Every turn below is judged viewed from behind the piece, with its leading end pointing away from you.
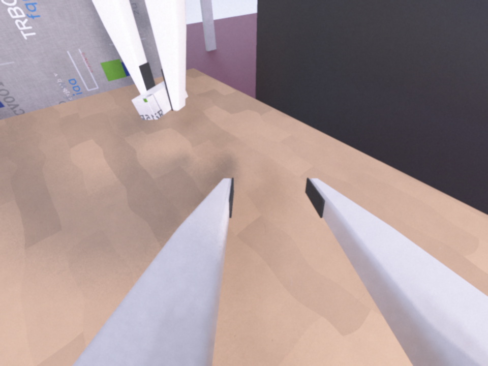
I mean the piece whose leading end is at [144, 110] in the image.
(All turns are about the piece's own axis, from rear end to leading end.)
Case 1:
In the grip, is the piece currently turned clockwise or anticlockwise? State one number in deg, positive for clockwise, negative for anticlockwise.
+13.5
